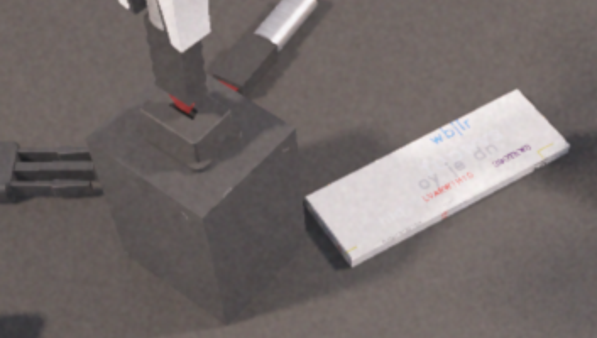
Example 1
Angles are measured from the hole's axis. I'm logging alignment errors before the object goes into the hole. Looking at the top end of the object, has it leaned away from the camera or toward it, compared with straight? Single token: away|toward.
away

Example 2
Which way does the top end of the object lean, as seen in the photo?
Right

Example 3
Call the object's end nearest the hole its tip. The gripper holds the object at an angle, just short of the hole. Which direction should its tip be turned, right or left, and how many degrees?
Right, 3 degrees

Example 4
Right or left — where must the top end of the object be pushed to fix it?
It must be pushed to the left.
